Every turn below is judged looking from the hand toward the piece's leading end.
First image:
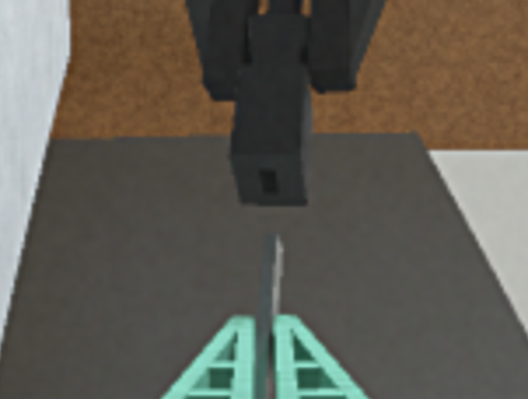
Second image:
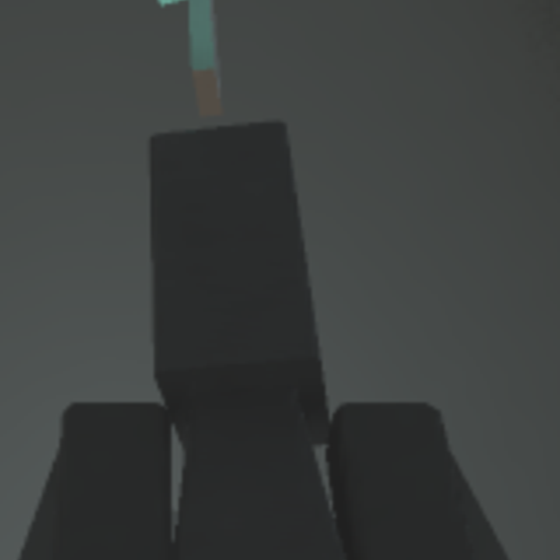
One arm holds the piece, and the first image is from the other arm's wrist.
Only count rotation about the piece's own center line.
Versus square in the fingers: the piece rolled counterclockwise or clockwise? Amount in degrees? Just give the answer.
counterclockwise, 9.4°

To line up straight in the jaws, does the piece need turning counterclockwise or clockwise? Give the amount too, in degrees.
clockwise, 9.4°
